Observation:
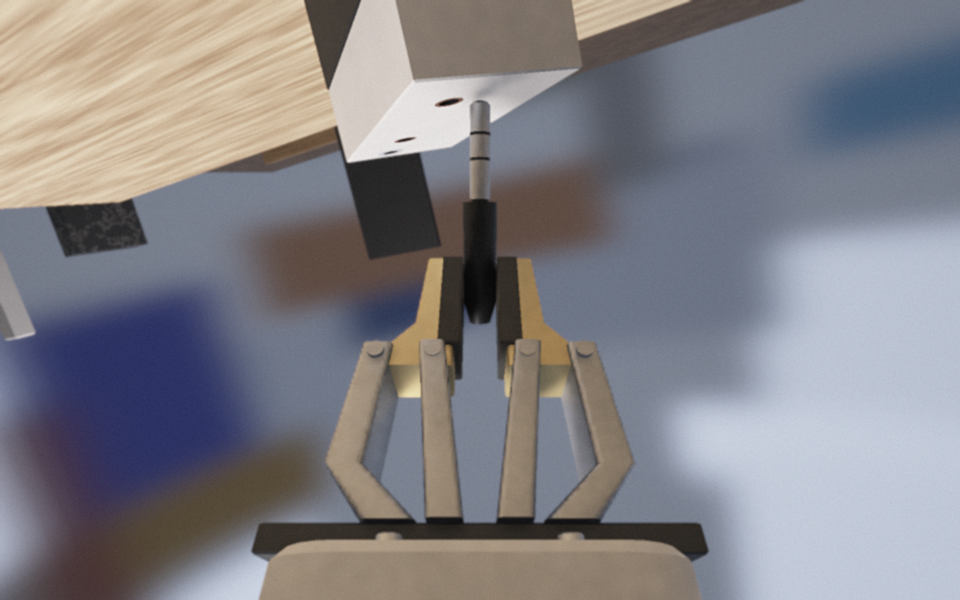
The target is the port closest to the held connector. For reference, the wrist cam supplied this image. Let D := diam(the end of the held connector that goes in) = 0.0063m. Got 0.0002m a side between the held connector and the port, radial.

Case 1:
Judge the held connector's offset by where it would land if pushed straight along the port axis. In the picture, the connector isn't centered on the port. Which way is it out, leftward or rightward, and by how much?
Rightward, 9.3 mm
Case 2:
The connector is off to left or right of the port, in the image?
Right
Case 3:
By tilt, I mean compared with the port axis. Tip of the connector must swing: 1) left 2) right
1
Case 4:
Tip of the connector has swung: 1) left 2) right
2
